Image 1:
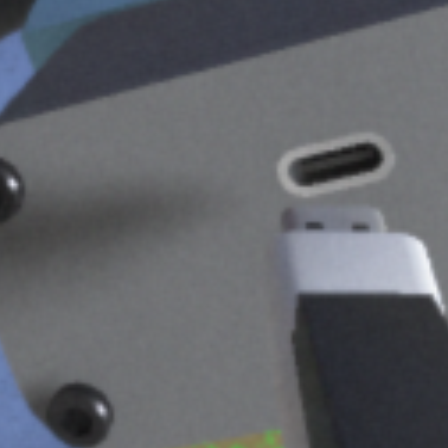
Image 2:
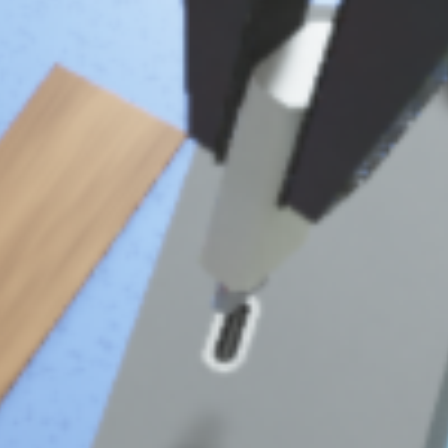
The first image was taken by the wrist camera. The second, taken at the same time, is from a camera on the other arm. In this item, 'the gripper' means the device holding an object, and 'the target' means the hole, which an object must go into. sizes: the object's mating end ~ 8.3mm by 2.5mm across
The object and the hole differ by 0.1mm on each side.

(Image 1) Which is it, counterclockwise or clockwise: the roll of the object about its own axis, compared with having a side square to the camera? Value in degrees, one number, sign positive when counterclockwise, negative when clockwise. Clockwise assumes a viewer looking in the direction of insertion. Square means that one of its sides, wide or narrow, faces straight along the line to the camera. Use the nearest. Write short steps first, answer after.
Across its tip, its midline runs from (280, 216) to (381, 218)
Square to the camera, that would run from (281, 228) to (380, 207)
So it's rolled about 15° clockwise
Answer: -15

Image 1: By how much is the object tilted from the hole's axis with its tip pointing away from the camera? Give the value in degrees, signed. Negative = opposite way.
-2

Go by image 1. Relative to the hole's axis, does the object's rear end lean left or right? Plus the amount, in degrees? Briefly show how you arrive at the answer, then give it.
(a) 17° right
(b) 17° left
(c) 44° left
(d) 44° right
Tip at (331, 217)
10 mm back along its center line: (346, 288)
If it were straight, that would be at (311, 273)
The difference has a component of 38.5 px right
At about 13.35 px/mm, that's 38.5 / 13.35 = 2.9 mm
Its rear end leans asin(2.9 / 10) = 17° that way, so its tip points left
Answer: a

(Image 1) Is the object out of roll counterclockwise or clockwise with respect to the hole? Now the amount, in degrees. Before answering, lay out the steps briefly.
Across its tip, its midline runs from (280, 216) to (381, 218)
Matched to the hole, that would run from (283, 233) to (378, 201)
So it's rolled about 23° clockwise
Answer: 23° clockwise

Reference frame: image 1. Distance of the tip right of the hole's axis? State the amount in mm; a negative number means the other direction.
+1.2

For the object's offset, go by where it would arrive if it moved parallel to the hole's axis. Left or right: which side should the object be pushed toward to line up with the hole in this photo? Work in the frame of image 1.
left
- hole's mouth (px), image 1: (335, 164)
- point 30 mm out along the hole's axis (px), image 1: (271, 334)
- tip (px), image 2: (239, 293)
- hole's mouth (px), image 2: (231, 331)
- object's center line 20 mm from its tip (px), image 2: (278, 166)
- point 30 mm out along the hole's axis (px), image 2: (211, 179)
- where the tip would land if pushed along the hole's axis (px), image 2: (244, 330)
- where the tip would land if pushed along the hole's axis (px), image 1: (345, 177)

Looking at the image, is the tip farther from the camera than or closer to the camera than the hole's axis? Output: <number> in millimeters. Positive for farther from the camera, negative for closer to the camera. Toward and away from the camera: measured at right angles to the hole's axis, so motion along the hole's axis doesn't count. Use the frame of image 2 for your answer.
-0.1
